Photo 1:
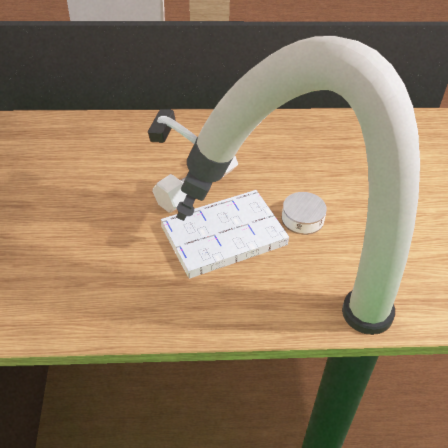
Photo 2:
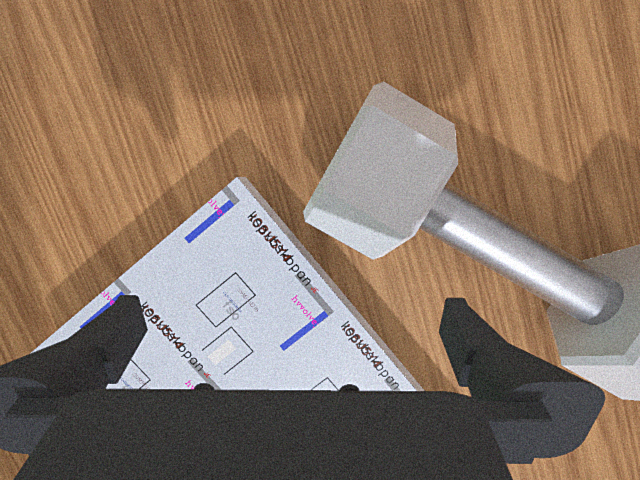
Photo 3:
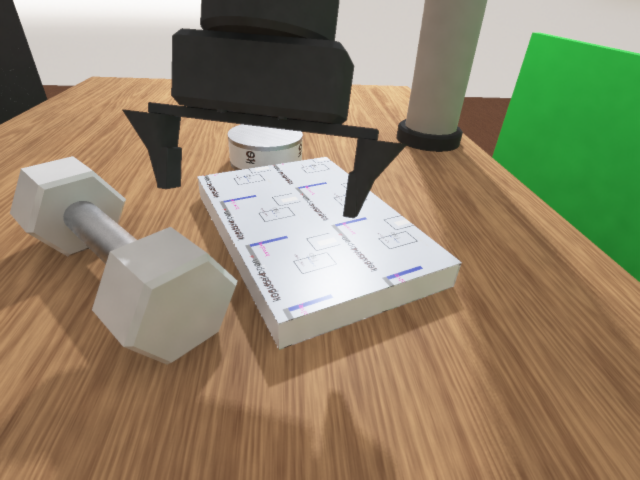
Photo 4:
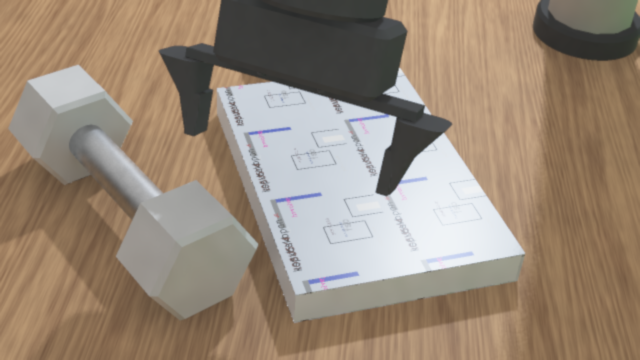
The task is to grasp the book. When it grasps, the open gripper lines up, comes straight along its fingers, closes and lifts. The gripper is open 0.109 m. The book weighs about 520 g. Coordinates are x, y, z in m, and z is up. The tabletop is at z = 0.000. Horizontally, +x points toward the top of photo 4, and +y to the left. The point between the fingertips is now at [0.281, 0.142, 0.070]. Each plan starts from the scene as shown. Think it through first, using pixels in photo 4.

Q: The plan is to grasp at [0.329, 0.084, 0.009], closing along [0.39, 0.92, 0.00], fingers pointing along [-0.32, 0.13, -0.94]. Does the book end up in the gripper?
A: Open fingertips: [297, 171] and [456, 220]
Their height above the table: 0.009 m
Way in: a finger hits the book at [467, 191].
Answer: No

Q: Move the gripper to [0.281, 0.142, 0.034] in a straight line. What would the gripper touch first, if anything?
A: Path of the gripper's tip: [287, 160] to [285, 210]
Height above the table: 0.070 m to 0.034 m
Nothing is in the way.
Answer: Nothing
